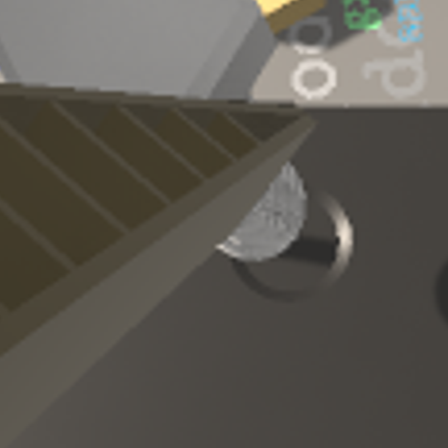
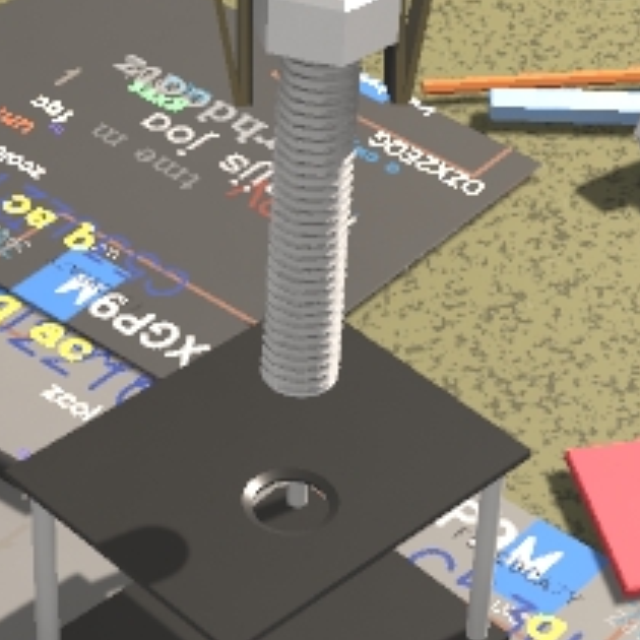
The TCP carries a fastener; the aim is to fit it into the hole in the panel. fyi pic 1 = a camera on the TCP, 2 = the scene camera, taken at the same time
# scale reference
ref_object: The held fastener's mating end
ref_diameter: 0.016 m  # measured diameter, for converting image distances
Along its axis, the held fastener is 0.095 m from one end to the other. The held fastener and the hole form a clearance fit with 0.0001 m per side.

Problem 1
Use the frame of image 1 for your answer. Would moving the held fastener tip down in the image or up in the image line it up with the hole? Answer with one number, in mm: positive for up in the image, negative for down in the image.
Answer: 2.0
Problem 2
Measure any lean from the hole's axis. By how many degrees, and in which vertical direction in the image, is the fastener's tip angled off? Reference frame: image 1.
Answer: 2° up
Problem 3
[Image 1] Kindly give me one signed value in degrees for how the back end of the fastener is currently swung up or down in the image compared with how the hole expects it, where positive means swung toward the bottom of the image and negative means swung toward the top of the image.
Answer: +2°
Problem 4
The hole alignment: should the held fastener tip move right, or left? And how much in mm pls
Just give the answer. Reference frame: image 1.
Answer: Right, 3.1 mm
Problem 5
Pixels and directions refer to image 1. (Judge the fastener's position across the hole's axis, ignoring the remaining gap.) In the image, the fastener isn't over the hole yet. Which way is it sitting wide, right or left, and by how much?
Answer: Left, 3.1 mm
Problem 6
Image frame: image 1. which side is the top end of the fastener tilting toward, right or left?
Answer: left
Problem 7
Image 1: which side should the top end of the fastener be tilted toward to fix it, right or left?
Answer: right
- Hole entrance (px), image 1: (289, 241)
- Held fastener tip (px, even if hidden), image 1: (253, 208)
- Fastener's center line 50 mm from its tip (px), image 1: (193, 123)
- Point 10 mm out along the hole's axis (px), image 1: (285, 227)
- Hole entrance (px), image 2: (290, 501)
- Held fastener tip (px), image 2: (299, 375)
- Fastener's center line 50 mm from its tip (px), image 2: (313, 169)
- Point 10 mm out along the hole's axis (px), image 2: (292, 466)
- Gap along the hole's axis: 31.8 mm
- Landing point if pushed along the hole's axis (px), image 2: (294, 489)
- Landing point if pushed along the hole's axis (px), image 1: (270, 253)
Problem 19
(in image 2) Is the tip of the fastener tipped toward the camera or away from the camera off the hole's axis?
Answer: Toward
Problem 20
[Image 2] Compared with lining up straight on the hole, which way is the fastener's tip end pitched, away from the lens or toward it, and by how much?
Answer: Toward the lens, 3°
